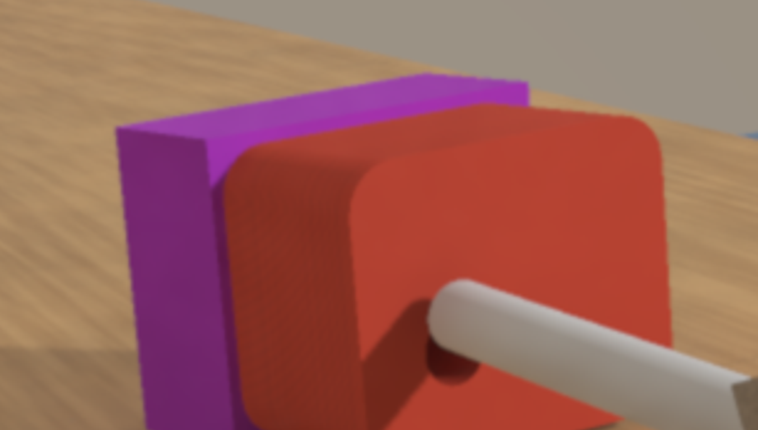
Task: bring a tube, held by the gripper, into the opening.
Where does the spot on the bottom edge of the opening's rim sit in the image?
(447, 385)
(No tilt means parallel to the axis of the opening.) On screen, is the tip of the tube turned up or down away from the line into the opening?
up
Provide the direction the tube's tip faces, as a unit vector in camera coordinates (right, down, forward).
[-0.40, -0.23, 0.89]
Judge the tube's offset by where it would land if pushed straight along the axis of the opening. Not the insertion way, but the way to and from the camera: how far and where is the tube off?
4 mm too close to the camera
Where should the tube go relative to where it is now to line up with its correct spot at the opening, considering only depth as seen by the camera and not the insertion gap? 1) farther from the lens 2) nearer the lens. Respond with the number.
1
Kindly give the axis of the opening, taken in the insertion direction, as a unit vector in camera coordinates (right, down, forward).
[-0.48, -0.16, 0.86]
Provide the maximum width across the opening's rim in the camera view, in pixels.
72 px
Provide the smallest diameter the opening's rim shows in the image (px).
58 px
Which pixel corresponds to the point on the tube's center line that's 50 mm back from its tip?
(660, 389)
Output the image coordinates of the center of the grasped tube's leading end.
(459, 315)
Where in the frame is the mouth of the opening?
(455, 350)
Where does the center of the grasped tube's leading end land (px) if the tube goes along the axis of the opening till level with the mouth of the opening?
(440, 311)
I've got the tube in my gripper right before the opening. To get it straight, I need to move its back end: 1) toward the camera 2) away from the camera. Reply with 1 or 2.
2
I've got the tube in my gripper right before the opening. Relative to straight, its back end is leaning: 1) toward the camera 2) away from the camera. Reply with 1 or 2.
1
